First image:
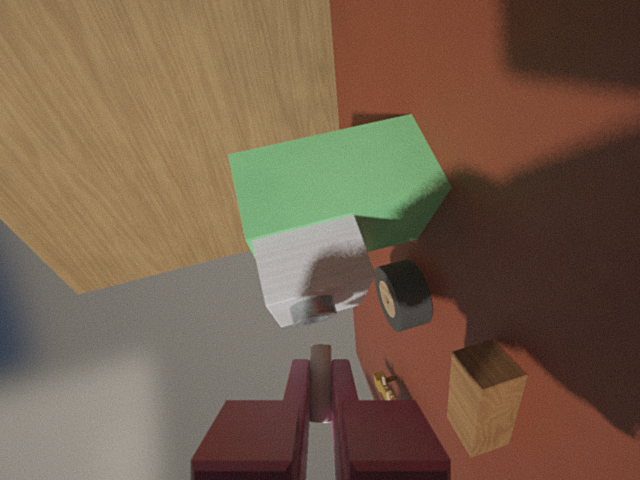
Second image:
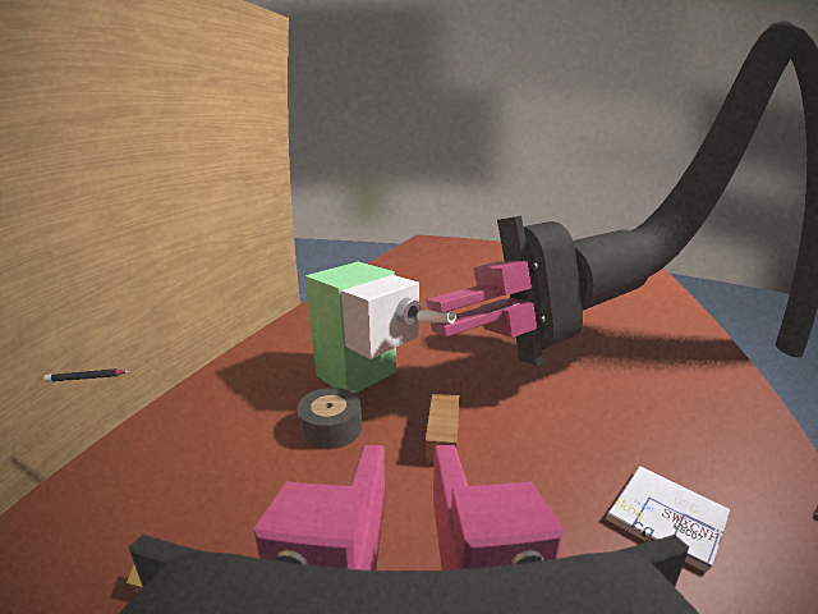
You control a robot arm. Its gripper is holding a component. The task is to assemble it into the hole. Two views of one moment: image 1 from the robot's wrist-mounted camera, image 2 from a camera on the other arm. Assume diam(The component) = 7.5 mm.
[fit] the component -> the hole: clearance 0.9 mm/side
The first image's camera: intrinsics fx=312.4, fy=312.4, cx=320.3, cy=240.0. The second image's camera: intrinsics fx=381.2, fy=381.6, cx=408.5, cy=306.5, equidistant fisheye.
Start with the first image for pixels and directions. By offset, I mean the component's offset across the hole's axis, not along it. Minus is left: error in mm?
-1 mm
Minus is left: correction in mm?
1 mm
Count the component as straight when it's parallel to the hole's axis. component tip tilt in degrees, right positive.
16
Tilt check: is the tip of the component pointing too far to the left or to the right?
right
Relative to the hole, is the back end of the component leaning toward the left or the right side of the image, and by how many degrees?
Toward the left side, 16 degrees
